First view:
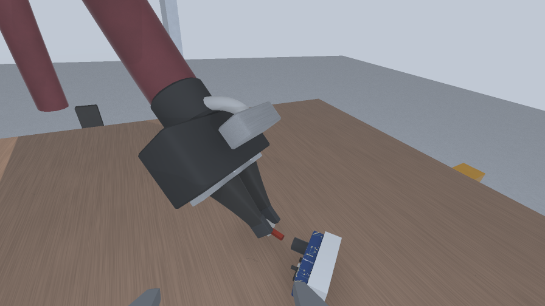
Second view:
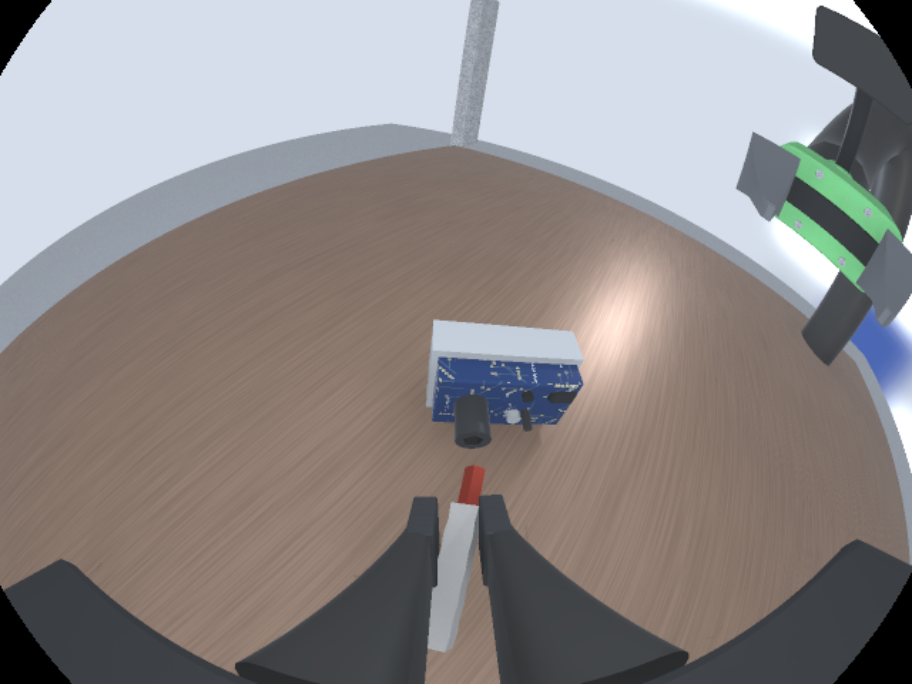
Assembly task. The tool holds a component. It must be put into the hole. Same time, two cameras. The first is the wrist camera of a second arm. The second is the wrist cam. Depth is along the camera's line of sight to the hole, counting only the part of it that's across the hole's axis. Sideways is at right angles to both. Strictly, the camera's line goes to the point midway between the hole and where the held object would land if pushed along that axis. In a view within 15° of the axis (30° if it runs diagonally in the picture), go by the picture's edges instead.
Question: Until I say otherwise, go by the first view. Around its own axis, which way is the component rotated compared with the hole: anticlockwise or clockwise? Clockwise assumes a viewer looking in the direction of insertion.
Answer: Anticlockwise
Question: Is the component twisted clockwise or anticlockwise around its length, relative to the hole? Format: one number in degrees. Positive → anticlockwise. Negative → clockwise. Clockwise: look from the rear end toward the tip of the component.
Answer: 17
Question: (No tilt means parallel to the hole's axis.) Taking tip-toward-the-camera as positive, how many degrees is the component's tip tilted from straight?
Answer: 9 degrees
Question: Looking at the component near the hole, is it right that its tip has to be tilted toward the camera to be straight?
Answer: No
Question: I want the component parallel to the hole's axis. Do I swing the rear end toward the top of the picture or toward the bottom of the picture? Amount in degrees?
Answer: Down, 10°
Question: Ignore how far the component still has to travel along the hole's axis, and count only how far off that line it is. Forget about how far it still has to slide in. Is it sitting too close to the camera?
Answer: Yes
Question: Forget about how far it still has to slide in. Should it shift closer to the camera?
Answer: No
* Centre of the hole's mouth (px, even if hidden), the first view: [292, 243]
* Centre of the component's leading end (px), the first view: [282, 237]
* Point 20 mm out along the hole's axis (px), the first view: [275, 235]
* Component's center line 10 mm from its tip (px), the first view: [275, 232]
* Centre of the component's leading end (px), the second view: [475, 469]
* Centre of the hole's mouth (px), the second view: [473, 440]
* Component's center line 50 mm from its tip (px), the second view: [443, 613]
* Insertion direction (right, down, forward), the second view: [-0.01, -0.68, 0.73]
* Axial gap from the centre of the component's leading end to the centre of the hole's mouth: 12.0 mm
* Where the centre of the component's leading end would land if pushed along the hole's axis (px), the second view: [474, 438]
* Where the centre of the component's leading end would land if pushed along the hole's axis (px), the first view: [293, 242]
